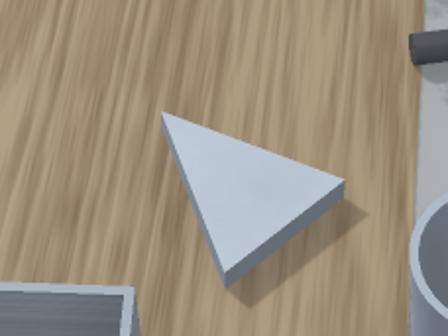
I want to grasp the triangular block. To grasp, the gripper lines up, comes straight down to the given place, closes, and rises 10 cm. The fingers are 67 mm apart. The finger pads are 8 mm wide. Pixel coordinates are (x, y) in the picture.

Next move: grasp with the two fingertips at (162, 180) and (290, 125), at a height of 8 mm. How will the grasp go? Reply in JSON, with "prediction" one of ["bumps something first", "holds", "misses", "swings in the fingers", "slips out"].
{"prediction": "holds"}
